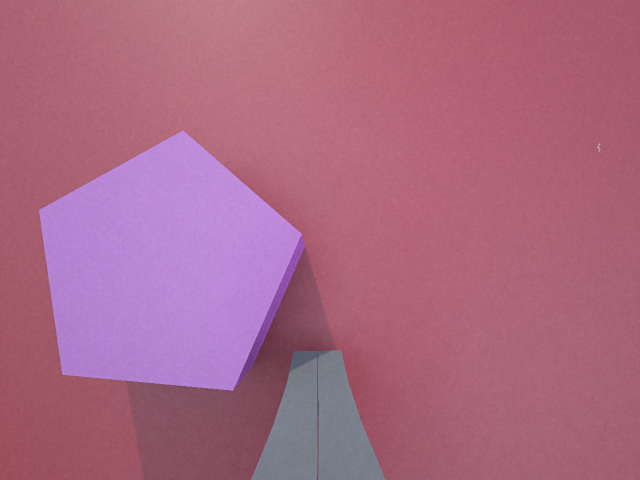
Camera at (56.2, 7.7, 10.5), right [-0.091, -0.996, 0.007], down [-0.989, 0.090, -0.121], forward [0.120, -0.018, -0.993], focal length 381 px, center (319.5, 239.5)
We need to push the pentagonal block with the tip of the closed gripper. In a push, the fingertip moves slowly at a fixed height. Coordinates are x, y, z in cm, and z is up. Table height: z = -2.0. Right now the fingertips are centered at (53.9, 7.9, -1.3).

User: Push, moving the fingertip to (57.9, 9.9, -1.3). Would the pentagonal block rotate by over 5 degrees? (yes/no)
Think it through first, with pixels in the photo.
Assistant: The push goes from (317, 362) to (243, 235).
In the photo, it goes mostly up.
The center of mass is at (183, 267). Projected to the push's height, it's at (192, 268).
The push's line passes right of the center of mass.
Pushing up, right of the center of mass, turns it counterclockwise.
Answer: yes
